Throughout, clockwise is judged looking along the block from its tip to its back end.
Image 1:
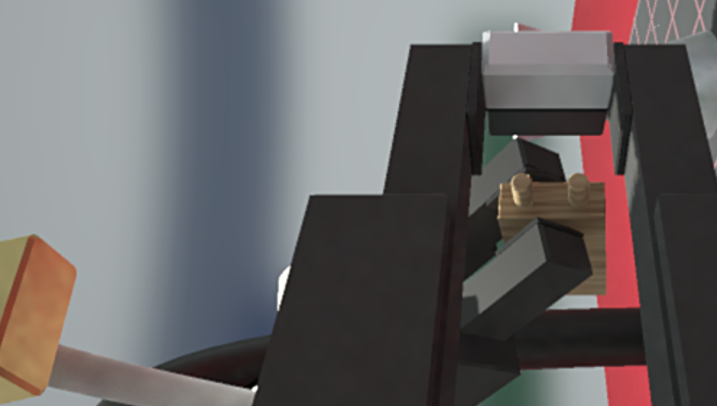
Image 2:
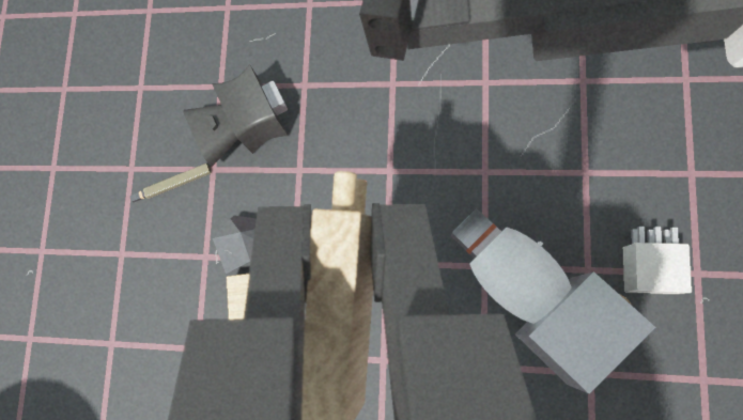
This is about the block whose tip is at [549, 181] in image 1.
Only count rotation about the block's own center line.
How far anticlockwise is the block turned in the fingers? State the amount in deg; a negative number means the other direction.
-13.8
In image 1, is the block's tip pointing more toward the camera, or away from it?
toward
